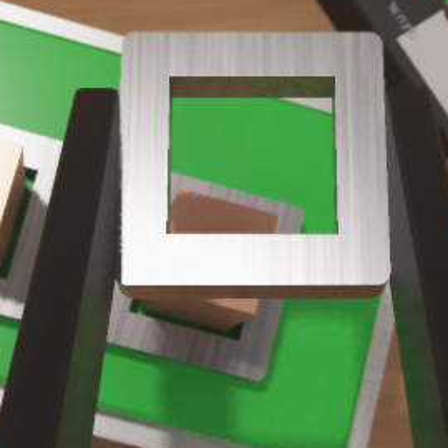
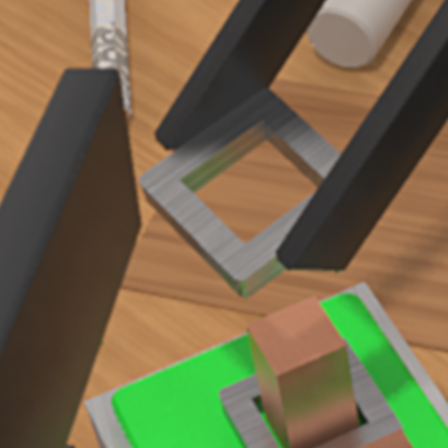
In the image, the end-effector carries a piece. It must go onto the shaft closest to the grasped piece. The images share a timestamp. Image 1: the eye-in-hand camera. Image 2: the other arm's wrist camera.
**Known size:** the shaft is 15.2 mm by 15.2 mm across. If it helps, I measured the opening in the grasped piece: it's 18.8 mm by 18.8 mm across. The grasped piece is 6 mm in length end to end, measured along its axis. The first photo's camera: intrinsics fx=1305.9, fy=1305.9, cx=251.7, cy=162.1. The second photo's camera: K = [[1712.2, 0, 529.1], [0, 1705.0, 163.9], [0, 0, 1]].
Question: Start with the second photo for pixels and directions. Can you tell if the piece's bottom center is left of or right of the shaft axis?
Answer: Left
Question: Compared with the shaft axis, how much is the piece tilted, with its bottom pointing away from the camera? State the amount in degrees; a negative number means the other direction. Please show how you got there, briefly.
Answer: If it were straight, the piece would be seen about 45° from end-on
It's seen about 34° from end-on
Its rear end leans 45 - 34 = 11° closer to the camera, so its bottom points farther from the camera
=> 11
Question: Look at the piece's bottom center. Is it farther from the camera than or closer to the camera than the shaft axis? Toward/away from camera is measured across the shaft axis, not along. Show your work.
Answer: Bottom at (258, 200), shaft at (295, 334)
Gap along the axis ≈ 42.0 mm
Pushed straight on, it lands at (287, 347)
Its miss has a component of 10.9 px closer to the camera
Scale that way ≈ 3.82 px/mm
Offset = 10.9 / 3.82 = 2.9 mm
=> Closer
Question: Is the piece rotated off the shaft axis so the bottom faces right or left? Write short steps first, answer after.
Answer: Bottom at (258, 200)
10 mm back along its center line: (250, 169)
If it were straight, that would be at (251, 161)
The difference has a component of 2.3 px left
At about 5.74 px/mm, that's 2.3 / 5.74 = 0.4 mm
Its rear end leans asin(0.4 / 10) = 2° that way, so its bottom points right
=> Right
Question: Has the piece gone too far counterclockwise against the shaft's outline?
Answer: Yes
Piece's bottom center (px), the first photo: (252, 173)
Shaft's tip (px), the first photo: (217, 250)
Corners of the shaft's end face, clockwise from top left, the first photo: (180, 188), (279, 215), (254, 314), (154, 287)
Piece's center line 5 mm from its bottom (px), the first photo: (252, 158)
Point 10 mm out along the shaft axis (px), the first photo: (226, 241)
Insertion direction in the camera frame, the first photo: [-0.15, 0.20, 0.97]
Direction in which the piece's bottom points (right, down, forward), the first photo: [0.00, 0.33, 0.94]
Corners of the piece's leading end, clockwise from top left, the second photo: (143, 198), (271, 106), (375, 202), (245, 302)
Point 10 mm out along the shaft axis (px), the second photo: (289, 302)
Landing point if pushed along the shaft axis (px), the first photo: (208, 228)
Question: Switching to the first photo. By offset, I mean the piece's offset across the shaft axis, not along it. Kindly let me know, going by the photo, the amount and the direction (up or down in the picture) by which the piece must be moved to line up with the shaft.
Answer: Down, 3.3 mm
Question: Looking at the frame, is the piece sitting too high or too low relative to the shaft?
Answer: Too high
